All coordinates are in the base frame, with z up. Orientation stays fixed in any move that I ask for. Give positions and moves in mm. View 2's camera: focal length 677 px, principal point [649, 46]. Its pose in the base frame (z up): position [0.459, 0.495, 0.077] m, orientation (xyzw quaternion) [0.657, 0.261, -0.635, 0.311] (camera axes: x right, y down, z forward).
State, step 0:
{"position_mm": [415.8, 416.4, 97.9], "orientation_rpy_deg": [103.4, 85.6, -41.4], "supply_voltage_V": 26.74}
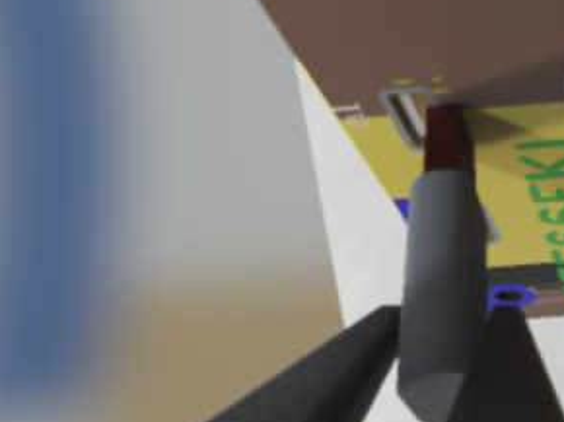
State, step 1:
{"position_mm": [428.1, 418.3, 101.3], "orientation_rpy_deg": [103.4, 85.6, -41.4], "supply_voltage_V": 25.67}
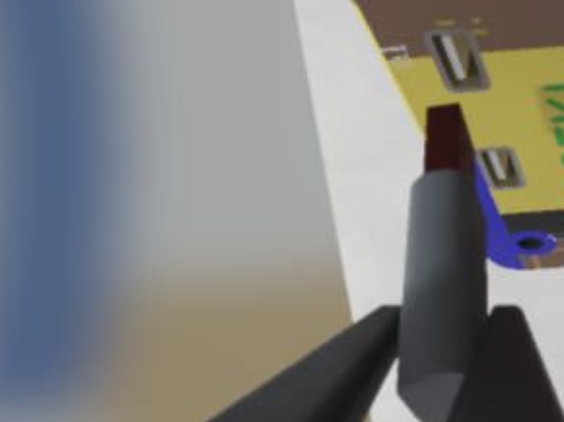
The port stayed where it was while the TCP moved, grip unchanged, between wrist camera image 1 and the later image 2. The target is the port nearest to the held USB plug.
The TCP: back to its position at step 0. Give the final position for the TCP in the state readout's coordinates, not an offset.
[415.8, 416.4, 97.9]
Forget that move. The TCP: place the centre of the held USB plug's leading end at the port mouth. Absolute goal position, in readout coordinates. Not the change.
[415.2, 418.3, 102.1]
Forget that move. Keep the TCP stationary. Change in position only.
[0.0, 0.0, 0.0]
